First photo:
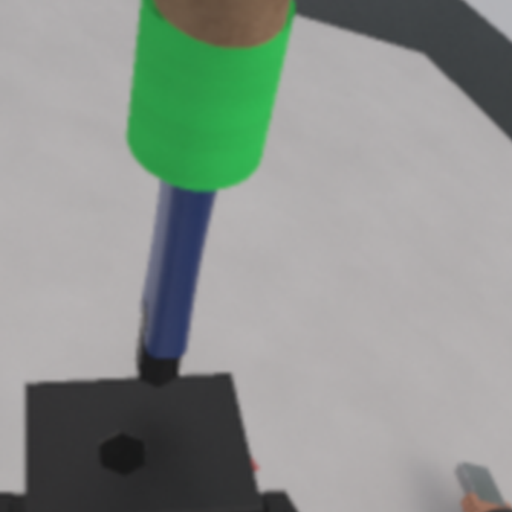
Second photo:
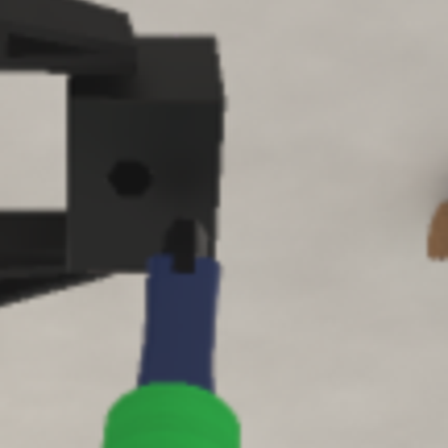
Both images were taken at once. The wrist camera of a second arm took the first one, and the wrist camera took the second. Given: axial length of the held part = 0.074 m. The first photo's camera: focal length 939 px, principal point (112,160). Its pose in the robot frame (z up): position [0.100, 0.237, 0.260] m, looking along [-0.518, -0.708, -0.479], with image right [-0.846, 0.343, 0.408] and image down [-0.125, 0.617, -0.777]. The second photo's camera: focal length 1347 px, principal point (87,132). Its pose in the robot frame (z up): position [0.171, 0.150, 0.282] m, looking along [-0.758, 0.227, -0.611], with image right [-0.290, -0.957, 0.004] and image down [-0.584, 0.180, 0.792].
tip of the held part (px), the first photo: (155,370)
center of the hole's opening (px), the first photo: (122,452)
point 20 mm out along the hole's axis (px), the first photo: (126,322)
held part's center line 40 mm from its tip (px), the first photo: (204,81)
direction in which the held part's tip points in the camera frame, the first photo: [-0.08, 0.77, 0.64]
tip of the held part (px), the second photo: (186,232)
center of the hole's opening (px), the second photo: (130,179)
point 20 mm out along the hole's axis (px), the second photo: (131,271)
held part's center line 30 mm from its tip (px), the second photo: (174,406)
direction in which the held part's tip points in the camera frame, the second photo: [0.10, -0.53, 0.84]
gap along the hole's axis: 5.3 mm
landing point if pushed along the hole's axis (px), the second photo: (184,209)
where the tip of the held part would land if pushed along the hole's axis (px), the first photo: (154,401)
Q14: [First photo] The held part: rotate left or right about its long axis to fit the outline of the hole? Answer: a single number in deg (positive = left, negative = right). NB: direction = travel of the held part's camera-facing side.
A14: 1
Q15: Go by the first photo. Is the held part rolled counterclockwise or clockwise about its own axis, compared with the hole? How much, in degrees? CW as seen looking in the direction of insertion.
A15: counterclockwise, 1°
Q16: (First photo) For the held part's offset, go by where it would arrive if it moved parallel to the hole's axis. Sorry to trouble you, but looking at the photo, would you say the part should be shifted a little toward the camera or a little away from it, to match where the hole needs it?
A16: toward
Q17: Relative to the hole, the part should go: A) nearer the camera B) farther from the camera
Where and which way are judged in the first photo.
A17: A
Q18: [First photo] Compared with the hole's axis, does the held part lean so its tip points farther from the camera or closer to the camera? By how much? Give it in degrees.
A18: farther, 4°
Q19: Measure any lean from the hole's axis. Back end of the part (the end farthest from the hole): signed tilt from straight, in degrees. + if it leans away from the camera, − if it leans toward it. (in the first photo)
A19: -4°
